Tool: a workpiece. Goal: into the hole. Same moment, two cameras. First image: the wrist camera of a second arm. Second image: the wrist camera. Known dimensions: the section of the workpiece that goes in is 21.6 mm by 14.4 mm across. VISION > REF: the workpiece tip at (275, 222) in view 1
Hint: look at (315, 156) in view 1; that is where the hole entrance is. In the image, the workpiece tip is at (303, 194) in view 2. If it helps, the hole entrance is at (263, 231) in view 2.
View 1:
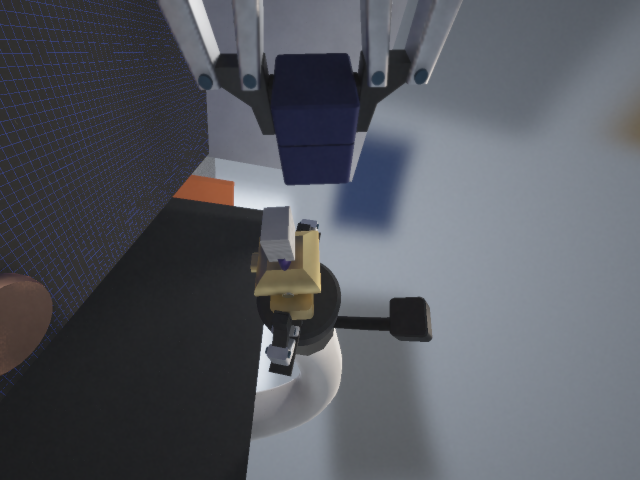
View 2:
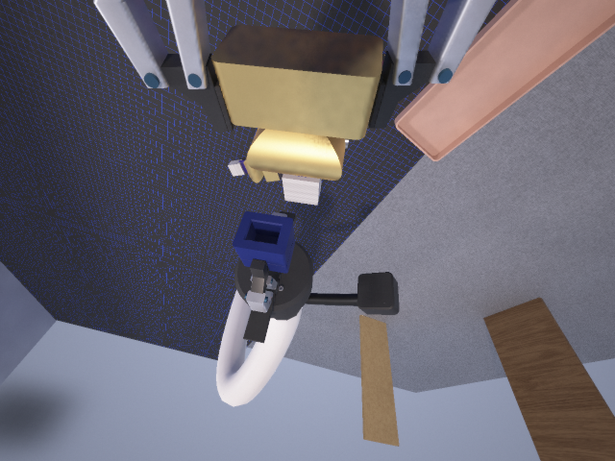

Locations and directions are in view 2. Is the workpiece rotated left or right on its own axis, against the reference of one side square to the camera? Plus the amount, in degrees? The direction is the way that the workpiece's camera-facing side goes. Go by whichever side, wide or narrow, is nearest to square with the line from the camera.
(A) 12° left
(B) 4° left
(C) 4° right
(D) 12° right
A
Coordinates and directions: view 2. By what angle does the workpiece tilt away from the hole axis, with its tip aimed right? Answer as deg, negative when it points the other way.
1
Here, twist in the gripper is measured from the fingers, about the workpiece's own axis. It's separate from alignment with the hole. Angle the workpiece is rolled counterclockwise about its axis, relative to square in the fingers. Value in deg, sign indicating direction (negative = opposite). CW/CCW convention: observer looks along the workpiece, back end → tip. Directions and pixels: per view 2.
-12
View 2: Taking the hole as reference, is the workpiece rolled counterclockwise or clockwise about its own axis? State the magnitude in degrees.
0°
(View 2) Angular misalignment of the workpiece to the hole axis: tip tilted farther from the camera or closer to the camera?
farther
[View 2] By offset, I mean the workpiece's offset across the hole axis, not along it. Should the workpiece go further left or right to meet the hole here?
left
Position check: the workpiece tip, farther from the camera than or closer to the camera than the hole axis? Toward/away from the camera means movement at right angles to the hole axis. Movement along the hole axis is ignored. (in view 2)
farther
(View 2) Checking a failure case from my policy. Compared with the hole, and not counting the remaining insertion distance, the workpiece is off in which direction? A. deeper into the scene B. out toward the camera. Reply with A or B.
A
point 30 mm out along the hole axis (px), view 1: (316, 196)
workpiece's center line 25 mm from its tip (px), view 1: (283, 246)
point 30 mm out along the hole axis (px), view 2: (255, 206)
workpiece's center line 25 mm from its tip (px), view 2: (302, 168)
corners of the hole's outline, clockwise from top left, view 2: (251, 220), (281, 225), (276, 243), (245, 238)
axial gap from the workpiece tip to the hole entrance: 20.2 mm
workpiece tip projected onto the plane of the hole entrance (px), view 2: (303, 212)
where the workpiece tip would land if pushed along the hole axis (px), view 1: (268, 196)
